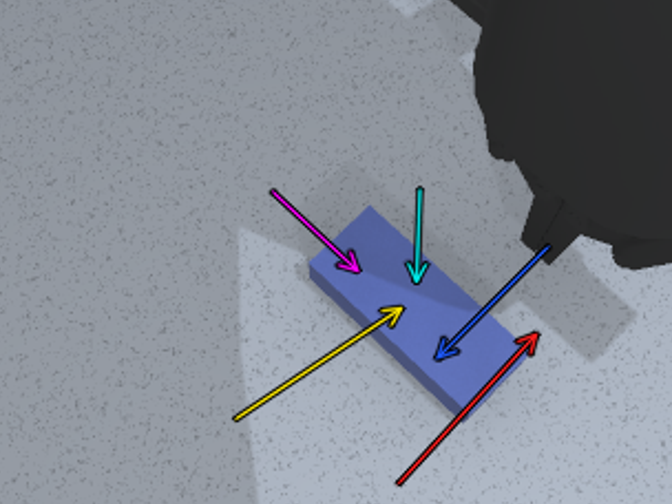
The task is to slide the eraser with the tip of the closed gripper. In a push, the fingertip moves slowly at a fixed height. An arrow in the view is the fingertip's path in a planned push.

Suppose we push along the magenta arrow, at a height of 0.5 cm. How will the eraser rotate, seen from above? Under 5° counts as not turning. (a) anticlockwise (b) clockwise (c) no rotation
c
